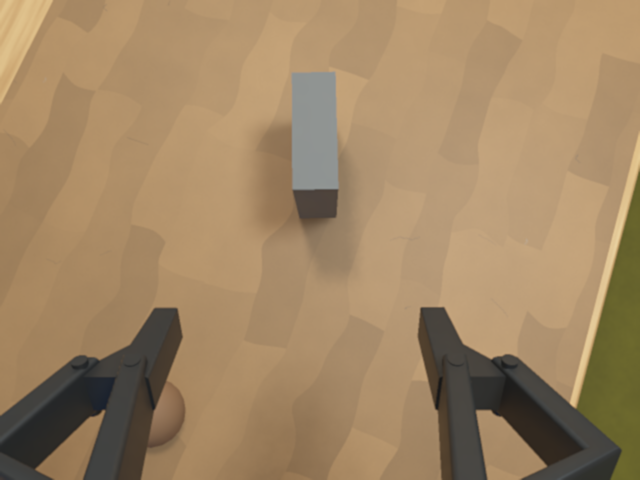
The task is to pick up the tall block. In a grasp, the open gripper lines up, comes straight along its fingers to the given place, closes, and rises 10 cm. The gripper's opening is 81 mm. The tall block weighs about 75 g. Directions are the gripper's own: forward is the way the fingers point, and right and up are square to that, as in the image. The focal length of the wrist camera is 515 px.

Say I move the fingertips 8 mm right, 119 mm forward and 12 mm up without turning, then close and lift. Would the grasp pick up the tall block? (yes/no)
yes
